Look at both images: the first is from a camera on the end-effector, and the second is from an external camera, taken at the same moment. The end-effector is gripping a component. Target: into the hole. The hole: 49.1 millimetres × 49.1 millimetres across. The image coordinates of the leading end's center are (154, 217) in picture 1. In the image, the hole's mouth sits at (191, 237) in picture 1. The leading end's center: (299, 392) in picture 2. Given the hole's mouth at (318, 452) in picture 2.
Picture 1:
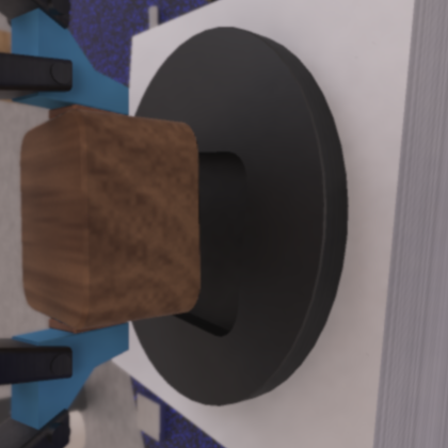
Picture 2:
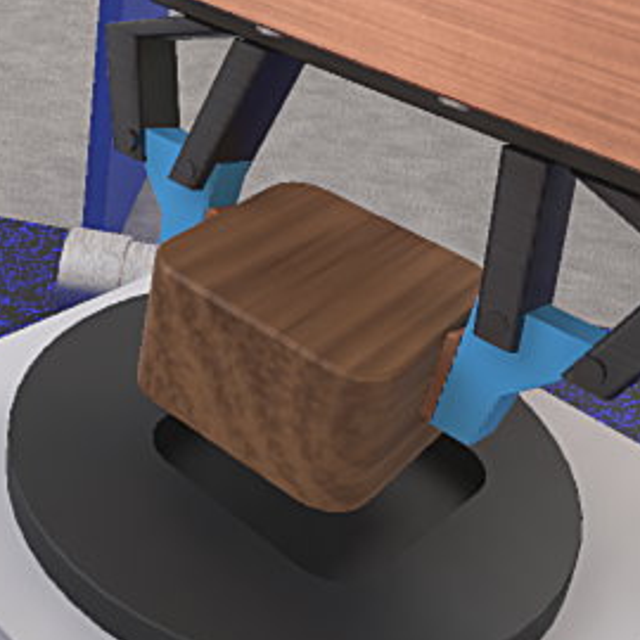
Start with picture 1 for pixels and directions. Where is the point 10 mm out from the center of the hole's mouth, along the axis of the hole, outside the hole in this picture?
(159, 237)
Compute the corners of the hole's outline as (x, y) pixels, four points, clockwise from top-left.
(156, 152), (250, 151), (235, 345), (146, 302)
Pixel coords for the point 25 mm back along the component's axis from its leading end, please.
(59, 219)
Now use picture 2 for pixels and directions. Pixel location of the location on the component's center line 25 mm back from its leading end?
(325, 278)
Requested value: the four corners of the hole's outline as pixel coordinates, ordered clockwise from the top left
(131, 433), (301, 342), (505, 470), (341, 601)
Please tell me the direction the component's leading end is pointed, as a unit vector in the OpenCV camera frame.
[-0.12, 0.90, 0.42]
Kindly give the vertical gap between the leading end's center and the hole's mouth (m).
0.0110 m
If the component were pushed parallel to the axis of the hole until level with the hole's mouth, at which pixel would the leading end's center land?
(291, 440)
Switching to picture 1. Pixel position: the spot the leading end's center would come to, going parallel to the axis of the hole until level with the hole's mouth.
(189, 218)
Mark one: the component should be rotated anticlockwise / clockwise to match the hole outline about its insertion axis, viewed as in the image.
clockwise
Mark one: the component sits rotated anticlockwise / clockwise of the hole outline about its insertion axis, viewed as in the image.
anticlockwise
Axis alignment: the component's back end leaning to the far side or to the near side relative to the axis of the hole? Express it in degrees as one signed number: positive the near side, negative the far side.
0
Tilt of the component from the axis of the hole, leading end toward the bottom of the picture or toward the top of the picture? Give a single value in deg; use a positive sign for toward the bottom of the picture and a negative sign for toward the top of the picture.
-2
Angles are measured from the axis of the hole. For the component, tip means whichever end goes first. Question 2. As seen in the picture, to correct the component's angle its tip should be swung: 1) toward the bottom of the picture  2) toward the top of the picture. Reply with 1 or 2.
1
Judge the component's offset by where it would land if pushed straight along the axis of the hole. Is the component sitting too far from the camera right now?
Yes
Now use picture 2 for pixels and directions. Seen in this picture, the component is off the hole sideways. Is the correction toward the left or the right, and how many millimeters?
Toward the right, 5.3 mm
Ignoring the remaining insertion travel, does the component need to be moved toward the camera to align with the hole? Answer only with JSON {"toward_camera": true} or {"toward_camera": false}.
{"toward_camera": true}
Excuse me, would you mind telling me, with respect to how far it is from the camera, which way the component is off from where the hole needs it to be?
Too far from the camera
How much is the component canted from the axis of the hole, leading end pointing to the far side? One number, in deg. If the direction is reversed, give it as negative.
1
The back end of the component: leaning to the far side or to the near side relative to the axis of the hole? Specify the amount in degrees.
Near side, 1 degree
